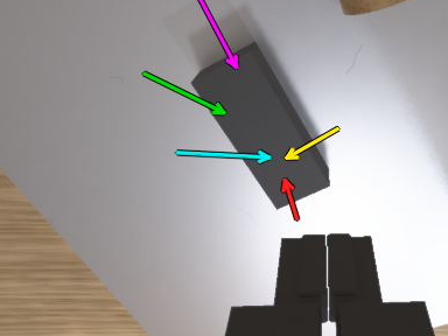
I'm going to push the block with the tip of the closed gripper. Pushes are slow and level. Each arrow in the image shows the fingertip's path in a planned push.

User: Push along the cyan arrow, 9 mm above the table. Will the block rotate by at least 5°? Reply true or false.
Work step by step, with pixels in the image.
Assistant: The push goes from (177, 152) to (268, 157).
In the image, it goes mostly right.
The center of mass is at (266, 130).
The push's line passes below the center of mass.
Pushing right, below the center of mass, turns it counterclockwise.
Answer: true
